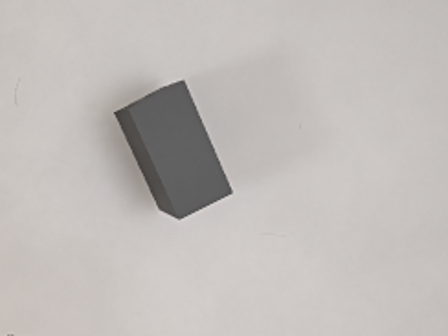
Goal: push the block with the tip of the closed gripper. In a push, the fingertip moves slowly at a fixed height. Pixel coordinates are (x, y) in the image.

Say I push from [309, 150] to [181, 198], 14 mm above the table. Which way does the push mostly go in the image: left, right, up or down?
left

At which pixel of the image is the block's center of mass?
[170, 150]

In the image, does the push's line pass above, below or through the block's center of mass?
Below it

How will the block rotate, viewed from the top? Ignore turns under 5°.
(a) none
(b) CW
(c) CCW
b
